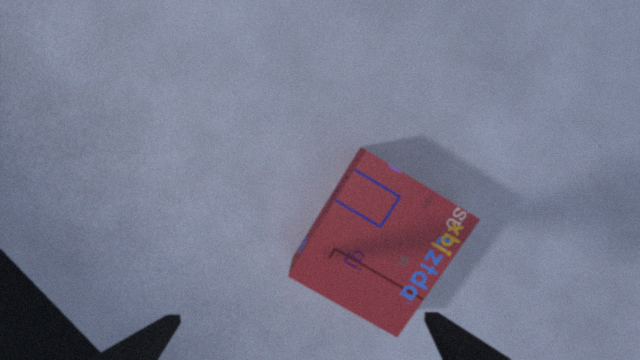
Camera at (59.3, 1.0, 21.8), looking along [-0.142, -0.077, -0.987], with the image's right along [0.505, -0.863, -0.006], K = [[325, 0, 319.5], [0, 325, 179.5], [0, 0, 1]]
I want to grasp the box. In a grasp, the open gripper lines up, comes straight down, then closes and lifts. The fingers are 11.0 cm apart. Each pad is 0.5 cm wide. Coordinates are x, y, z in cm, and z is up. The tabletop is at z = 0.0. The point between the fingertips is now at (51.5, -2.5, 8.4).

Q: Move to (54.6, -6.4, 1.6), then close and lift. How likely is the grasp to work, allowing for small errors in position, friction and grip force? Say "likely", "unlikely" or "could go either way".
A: could go either way

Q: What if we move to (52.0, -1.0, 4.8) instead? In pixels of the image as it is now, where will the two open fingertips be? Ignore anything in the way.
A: (187, 261) and (385, 259)

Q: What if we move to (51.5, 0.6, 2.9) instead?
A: (173, 242) and (353, 240)

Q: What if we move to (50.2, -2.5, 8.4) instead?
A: (167, 342) and (407, 339)

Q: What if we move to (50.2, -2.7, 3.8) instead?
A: (207, 292) and (391, 291)

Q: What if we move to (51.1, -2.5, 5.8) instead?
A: (197, 297) and (404, 295)

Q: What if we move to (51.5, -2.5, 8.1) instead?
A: (183, 314) and (422, 312)

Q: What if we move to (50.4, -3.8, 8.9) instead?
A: (189, 358) and (437, 356)

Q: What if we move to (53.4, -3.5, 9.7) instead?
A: (207, 311) and (479, 309)
